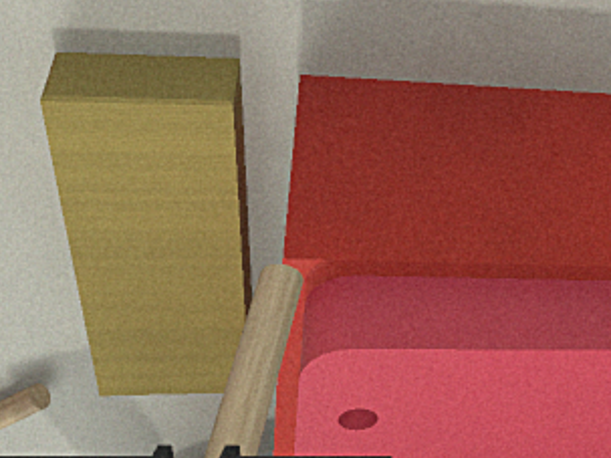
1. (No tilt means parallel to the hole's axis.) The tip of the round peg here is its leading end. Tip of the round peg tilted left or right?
Right

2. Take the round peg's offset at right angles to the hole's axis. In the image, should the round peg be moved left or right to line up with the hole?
Right

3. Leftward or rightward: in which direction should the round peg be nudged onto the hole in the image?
Rightward

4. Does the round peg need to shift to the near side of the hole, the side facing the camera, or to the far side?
far
